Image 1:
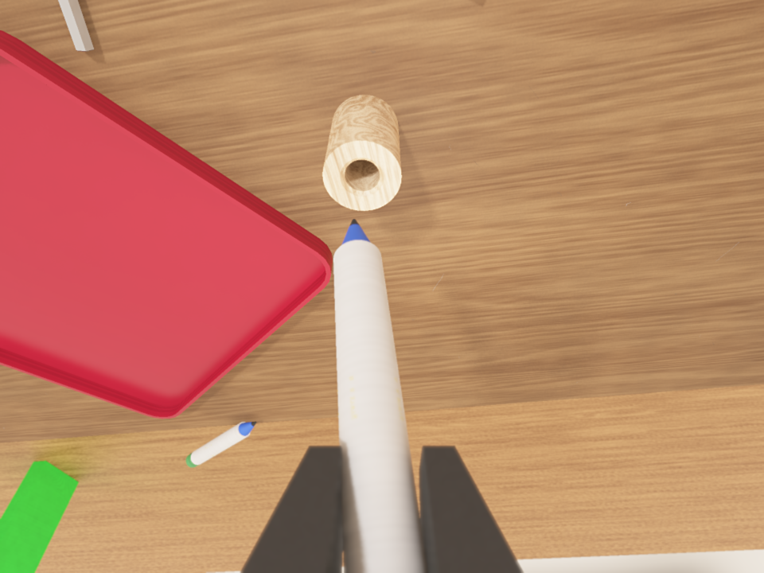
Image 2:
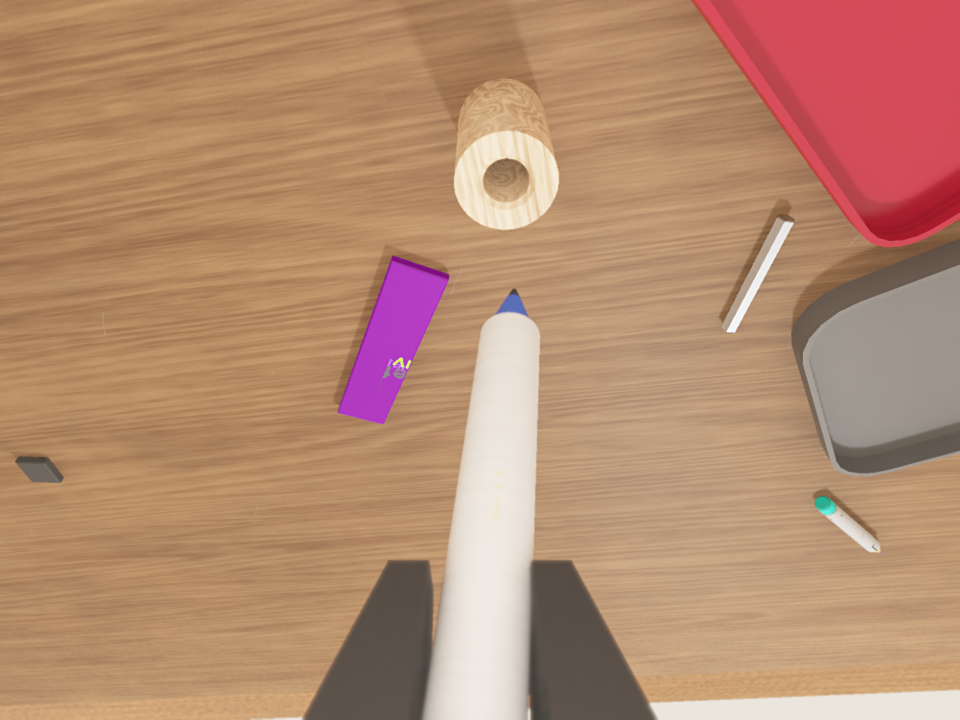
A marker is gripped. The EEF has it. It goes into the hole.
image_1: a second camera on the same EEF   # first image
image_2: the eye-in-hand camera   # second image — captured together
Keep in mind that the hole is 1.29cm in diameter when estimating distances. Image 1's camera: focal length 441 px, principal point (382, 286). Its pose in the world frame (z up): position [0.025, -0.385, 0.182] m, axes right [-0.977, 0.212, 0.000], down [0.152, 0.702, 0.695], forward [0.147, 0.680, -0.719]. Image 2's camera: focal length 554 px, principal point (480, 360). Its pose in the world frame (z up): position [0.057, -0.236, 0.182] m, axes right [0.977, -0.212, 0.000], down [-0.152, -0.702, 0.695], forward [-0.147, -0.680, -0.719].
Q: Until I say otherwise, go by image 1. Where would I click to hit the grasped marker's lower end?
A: (354, 220)
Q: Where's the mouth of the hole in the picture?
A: (362, 177)
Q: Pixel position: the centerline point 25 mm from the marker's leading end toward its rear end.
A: (359, 281)
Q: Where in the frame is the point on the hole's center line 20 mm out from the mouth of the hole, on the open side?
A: (360, 209)
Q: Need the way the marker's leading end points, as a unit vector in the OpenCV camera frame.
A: [-0.10, -0.71, 0.70]
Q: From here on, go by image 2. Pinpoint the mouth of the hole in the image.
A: (506, 183)
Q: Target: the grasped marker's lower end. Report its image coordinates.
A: (514, 290)
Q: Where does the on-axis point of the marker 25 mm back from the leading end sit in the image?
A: (507, 363)
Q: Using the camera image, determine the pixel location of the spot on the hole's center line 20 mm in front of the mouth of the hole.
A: (509, 221)
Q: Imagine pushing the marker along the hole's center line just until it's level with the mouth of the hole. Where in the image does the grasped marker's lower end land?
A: (508, 210)
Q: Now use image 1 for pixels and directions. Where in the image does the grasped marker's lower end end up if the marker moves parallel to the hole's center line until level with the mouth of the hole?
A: (358, 157)
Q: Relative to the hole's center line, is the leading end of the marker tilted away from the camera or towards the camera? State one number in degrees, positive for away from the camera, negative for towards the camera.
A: -1
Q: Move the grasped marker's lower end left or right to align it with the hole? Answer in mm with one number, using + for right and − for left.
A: +1.6
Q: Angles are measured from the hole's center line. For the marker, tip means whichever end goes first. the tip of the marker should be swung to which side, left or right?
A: right
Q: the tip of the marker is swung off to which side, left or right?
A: left
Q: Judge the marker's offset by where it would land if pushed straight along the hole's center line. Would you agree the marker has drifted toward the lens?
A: Yes
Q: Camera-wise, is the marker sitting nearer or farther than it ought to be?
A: nearer
